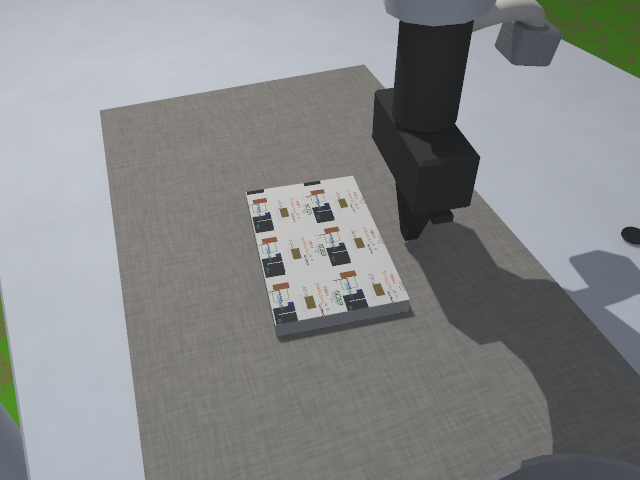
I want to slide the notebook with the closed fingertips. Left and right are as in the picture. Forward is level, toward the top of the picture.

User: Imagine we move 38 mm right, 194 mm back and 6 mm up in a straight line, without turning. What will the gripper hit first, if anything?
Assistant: The pan
